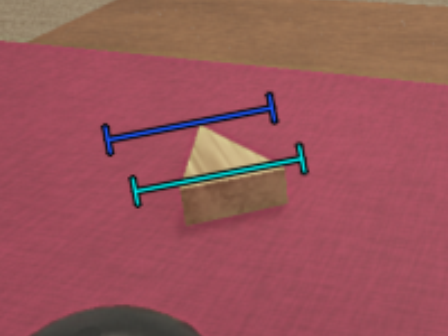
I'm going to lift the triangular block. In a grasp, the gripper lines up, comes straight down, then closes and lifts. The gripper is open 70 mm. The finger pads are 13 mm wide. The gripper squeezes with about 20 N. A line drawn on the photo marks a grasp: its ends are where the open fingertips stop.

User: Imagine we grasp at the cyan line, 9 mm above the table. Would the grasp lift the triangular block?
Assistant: Yes.
